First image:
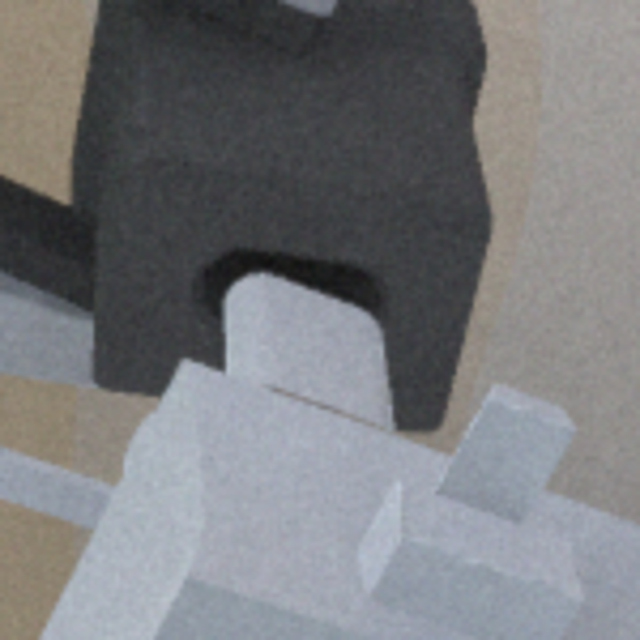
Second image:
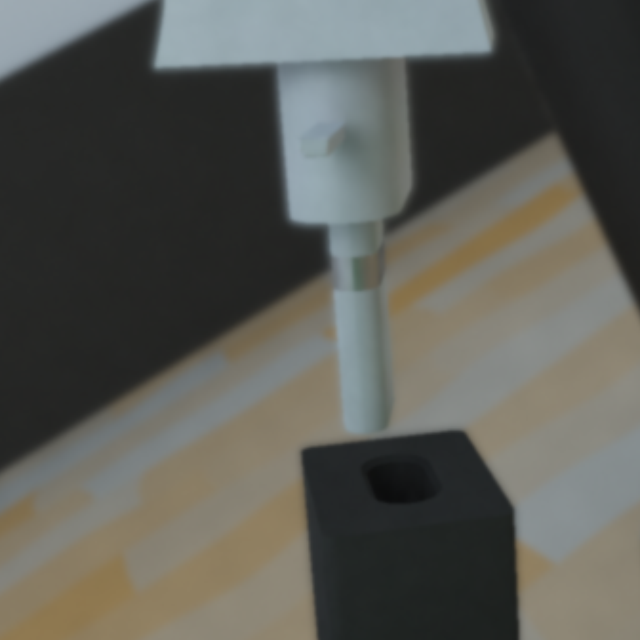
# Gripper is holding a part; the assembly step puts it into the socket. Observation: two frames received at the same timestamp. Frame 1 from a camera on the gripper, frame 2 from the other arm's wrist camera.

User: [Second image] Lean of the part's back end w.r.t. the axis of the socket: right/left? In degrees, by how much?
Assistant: 0°
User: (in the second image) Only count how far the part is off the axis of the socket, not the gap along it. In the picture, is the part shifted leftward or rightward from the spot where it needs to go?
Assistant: It's shifted leftward.
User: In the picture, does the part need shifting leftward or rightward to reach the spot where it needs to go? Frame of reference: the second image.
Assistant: It needs shifting rightward.
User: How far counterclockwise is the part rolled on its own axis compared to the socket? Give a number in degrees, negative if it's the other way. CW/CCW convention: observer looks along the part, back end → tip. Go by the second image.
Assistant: -14
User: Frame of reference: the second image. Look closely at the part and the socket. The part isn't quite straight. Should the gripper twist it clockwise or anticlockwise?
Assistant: anticlockwise
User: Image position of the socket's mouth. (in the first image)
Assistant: (291, 299)
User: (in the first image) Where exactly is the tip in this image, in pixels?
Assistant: (302, 318)
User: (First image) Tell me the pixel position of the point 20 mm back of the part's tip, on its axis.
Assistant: (325, 576)
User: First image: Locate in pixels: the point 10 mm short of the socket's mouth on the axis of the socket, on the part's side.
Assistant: (300, 413)
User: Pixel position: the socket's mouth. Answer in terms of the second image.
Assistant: (400, 477)
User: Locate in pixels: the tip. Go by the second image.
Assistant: (370, 416)
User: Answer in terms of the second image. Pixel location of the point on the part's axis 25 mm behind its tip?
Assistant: (343, 42)
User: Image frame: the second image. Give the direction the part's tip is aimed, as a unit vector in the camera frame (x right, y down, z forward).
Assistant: [0.05, 0.96, 0.27]
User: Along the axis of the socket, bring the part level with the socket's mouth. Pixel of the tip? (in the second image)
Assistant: (374, 481)
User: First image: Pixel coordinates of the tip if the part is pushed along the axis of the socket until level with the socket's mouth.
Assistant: (298, 266)
